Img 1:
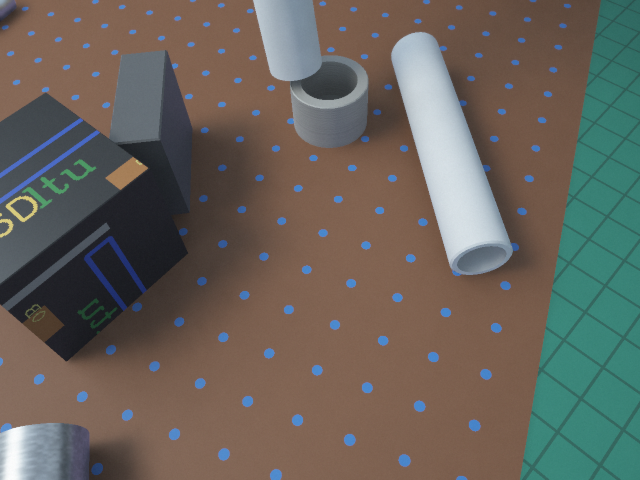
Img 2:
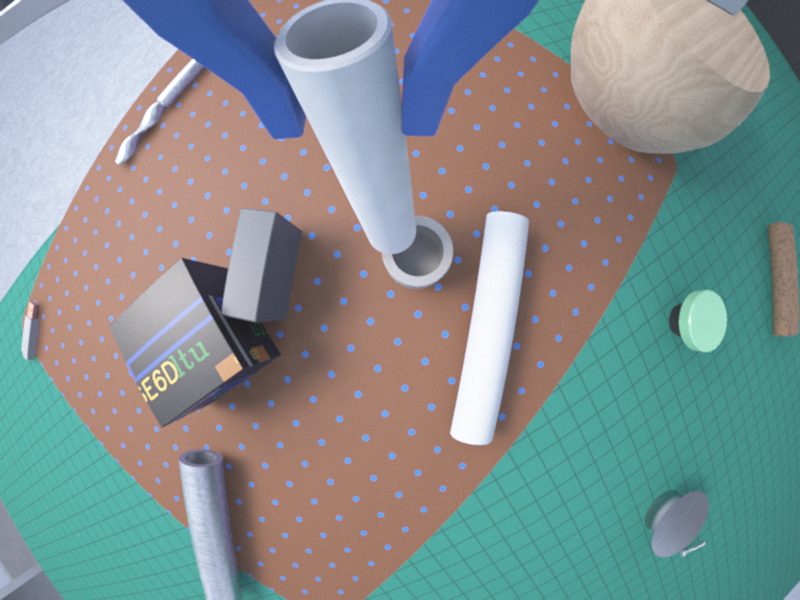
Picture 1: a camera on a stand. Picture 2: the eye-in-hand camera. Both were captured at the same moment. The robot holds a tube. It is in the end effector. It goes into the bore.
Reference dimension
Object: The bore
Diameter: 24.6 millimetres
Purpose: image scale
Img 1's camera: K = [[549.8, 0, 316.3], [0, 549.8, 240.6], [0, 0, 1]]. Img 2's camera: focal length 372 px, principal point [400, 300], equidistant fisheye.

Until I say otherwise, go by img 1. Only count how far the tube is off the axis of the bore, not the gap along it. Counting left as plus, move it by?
-14 mm

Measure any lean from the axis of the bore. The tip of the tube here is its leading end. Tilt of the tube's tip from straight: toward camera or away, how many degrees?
Toward, 6.8°

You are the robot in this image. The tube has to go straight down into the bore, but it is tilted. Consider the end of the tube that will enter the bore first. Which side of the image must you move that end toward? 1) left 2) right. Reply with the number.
1

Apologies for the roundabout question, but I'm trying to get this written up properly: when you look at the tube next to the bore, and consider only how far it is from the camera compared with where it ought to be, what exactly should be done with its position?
Move it closer to the camera
